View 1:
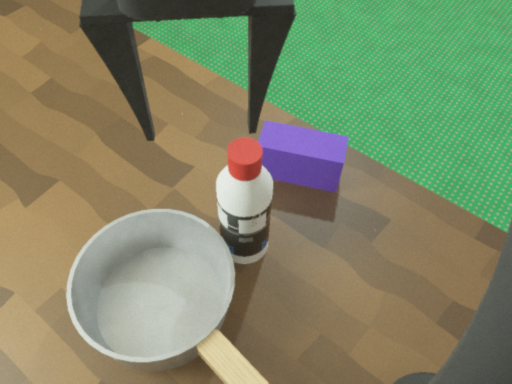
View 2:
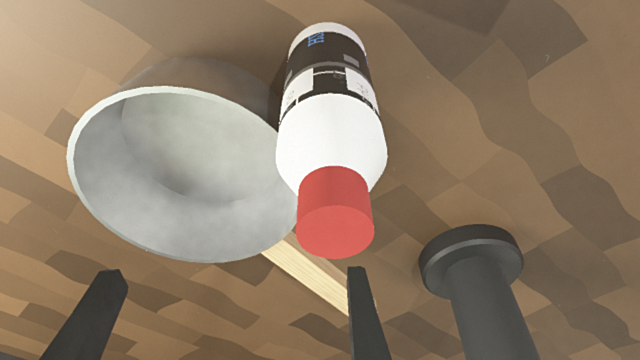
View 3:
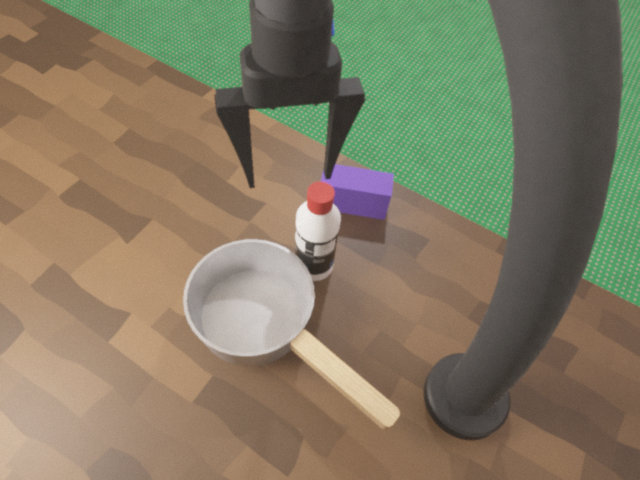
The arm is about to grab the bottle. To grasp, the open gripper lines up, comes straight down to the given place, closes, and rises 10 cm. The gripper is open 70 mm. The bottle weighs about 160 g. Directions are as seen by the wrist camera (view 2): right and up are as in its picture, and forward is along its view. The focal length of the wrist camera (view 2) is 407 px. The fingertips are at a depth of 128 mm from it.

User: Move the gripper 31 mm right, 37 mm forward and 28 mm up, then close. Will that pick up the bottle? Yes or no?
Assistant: Yes
